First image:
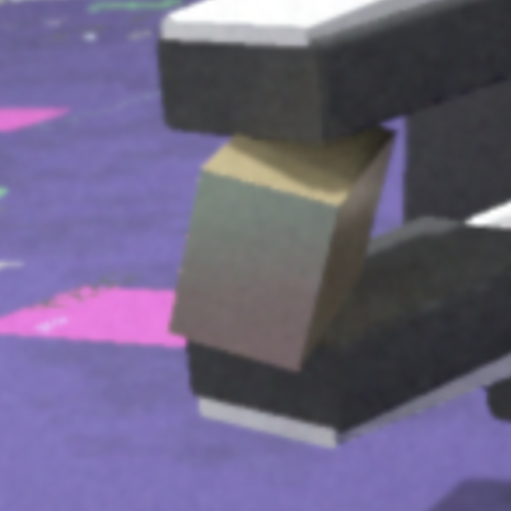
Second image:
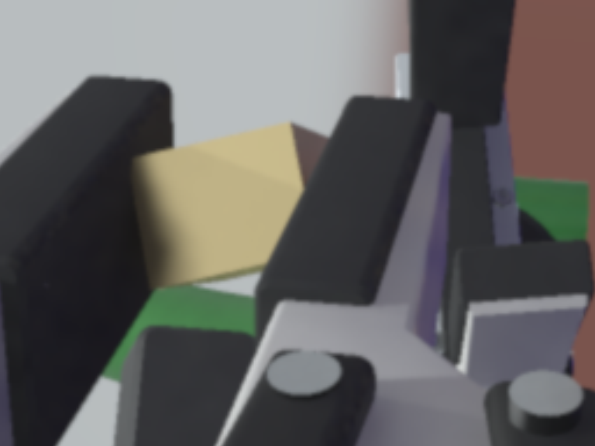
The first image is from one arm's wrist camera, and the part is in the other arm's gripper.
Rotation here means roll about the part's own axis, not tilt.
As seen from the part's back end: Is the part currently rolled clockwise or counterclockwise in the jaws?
counterclockwise

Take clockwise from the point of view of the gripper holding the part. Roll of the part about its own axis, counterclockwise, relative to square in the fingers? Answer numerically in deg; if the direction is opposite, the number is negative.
17

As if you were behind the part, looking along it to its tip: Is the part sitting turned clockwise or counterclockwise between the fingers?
counterclockwise

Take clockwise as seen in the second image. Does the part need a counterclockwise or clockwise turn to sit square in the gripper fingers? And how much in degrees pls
17° clockwise
